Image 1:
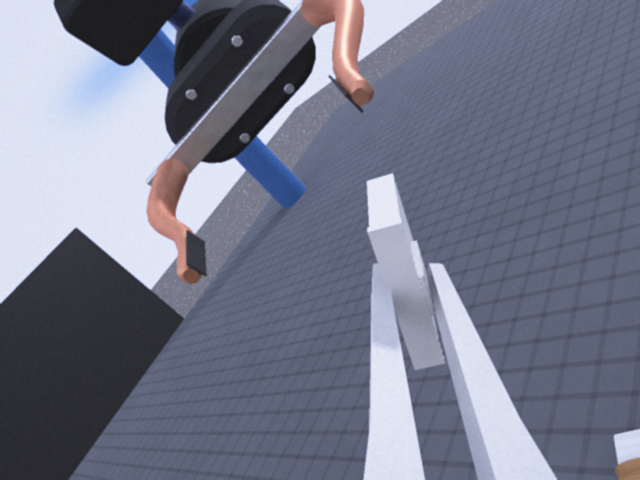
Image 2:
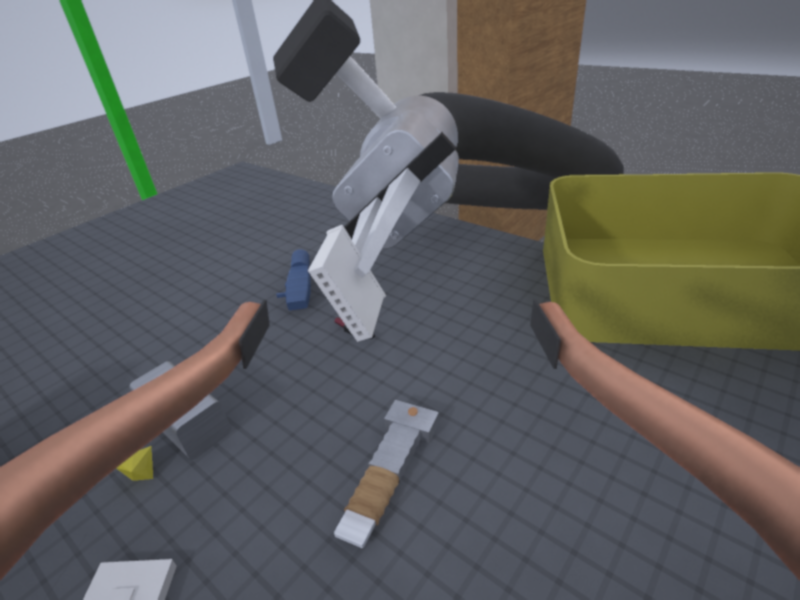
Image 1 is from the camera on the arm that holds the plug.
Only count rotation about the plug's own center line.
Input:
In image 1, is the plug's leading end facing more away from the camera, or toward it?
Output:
Away

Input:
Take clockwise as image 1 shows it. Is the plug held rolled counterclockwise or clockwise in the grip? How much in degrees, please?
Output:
Counterclockwise, 19°
